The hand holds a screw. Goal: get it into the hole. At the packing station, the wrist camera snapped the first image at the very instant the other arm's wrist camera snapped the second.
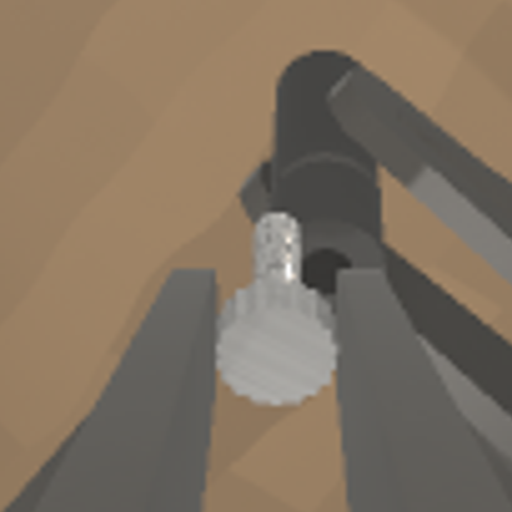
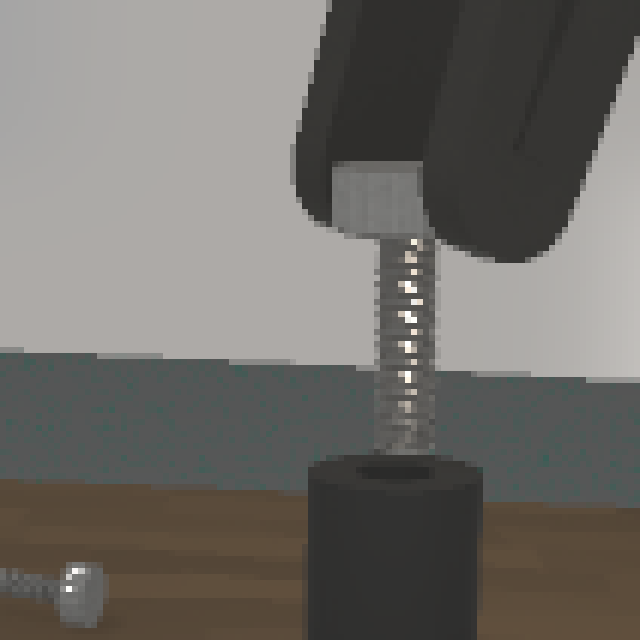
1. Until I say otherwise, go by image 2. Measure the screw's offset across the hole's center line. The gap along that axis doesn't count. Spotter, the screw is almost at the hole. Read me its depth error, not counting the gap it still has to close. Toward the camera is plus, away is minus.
-7.6 mm
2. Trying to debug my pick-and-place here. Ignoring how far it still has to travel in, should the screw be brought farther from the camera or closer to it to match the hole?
Closer
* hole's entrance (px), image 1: x=325, y=272
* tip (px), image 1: x=277, y=230
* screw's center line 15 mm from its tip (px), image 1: x=276, y=311
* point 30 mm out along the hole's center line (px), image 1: x=326, y=444
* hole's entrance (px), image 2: x=395, y=471
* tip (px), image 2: x=404, y=447
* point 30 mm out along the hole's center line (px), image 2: x=403, y=75
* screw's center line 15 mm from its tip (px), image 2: x=407, y=263
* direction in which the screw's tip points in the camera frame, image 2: [-0.01, 0.96, 0.26]
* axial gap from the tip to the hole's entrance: 0.2 mm
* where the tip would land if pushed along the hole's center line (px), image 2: x=404, y=450
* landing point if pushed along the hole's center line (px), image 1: x=277, y=229
